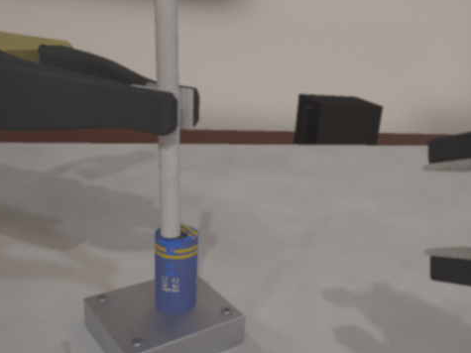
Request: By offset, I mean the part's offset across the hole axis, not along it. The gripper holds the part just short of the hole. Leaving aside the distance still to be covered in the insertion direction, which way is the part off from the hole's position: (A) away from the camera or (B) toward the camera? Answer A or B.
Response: B
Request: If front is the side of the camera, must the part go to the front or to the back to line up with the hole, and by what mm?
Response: To the back, 3 mm.
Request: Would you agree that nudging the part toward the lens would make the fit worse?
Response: Yes
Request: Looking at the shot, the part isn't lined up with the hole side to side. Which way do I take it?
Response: Right
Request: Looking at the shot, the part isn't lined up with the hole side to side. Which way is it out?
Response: Left
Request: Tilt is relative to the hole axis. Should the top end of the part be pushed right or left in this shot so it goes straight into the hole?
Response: Right.
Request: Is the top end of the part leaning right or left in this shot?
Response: Left.
